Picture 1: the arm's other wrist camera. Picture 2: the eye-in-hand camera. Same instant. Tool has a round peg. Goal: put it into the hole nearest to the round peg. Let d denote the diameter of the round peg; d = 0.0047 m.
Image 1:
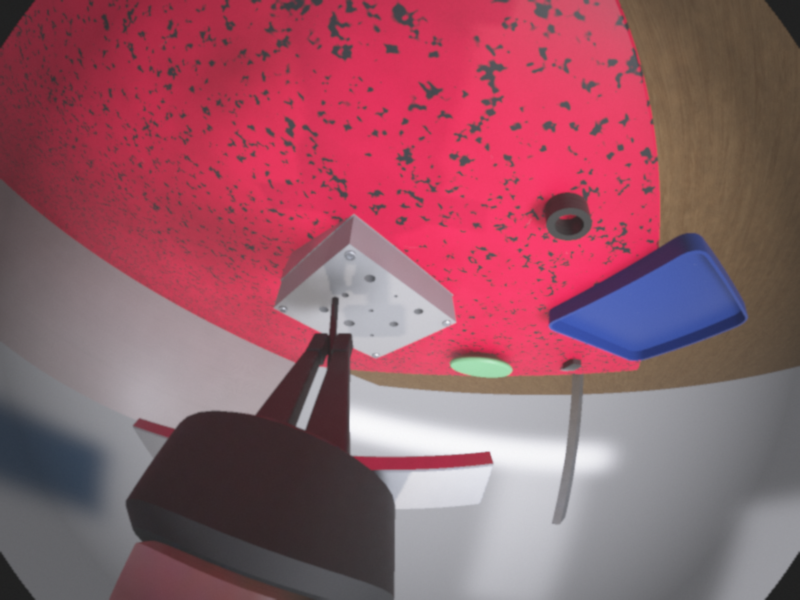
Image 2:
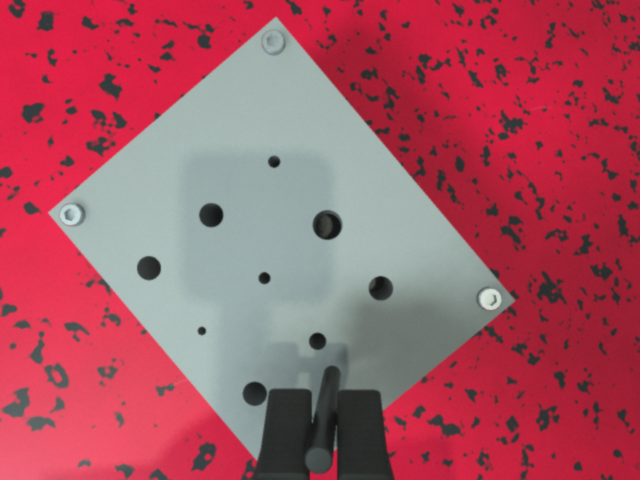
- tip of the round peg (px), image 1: [335, 298]
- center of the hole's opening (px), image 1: [345, 295]
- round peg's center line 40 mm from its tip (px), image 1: [331, 355]
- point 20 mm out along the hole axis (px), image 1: [342, 320]
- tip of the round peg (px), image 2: [332, 374]
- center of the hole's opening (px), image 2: [317, 341]
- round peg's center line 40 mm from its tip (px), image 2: [322, 437]
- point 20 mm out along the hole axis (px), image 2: [315, 360]
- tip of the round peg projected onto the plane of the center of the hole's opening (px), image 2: [332, 365]
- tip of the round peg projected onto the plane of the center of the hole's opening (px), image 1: [336, 288]
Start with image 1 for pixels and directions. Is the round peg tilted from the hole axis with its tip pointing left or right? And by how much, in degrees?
left, 3°
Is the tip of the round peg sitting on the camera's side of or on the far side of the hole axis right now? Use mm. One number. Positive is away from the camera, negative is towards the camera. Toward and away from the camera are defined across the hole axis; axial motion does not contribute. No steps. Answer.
-5.6
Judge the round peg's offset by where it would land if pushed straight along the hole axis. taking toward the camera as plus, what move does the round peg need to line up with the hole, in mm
-5.6 mm
